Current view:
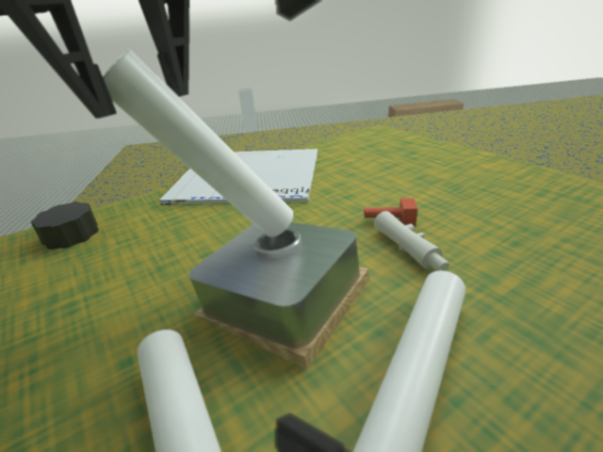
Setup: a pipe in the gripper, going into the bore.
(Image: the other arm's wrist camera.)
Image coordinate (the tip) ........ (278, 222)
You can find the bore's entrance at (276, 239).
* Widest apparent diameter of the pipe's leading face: 35 px
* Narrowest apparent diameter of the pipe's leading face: 19 px
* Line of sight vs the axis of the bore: 62°
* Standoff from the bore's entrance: 0.48 cm
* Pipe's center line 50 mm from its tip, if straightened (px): (255, 120)
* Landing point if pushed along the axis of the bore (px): (280, 230)
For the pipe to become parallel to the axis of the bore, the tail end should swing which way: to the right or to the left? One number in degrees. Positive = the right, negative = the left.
28
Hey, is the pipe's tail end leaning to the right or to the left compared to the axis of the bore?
Left
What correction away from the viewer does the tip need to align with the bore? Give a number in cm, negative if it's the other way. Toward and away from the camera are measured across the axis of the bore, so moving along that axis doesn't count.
-0.85
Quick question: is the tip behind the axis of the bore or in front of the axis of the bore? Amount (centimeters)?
Behind, 0.85 cm
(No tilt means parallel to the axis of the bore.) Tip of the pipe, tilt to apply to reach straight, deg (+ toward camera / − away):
12°
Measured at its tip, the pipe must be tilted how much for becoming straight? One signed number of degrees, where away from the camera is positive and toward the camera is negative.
-12°
